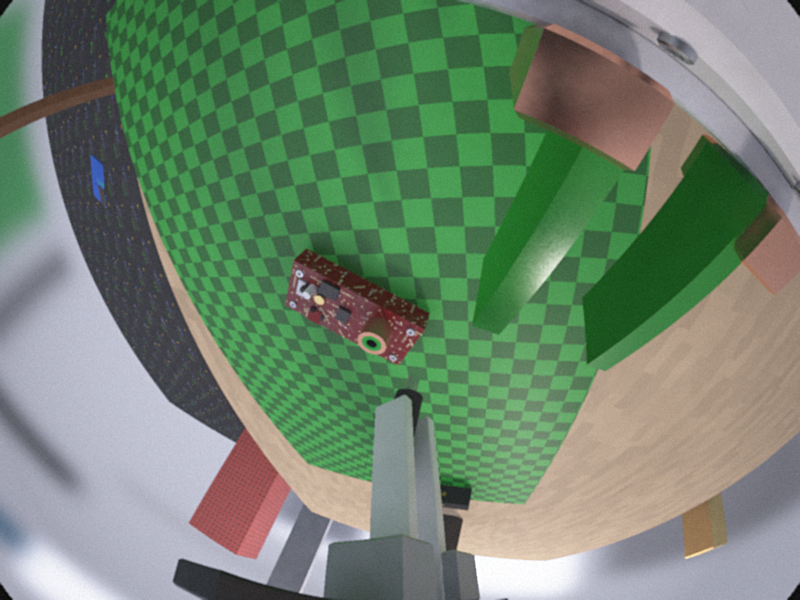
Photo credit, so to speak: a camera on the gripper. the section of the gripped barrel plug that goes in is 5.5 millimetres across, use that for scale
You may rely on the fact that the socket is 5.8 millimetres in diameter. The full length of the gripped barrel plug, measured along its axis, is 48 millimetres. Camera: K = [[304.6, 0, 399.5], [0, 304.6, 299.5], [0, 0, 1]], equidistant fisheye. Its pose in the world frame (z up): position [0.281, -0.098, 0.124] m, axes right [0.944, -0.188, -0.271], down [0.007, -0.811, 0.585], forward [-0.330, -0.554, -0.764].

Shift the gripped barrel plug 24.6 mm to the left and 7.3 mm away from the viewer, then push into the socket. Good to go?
No. Tilt the gripped barrel plug's rear end 3° to the left and 2° toward the viewer, pivoting on its tip. Then make that move, and guide it straight in.
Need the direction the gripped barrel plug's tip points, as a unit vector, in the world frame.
[-0.03, 0.06, -1.00]
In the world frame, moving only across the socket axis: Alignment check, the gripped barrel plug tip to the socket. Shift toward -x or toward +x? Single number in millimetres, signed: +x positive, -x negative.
-25.3
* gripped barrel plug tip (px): (414, 376)
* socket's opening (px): (371, 343)
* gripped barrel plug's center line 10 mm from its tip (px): (409, 394)
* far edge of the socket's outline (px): (370, 347)
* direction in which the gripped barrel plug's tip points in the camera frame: [0.23, -0.63, 0.74]
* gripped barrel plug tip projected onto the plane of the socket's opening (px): (421, 353)
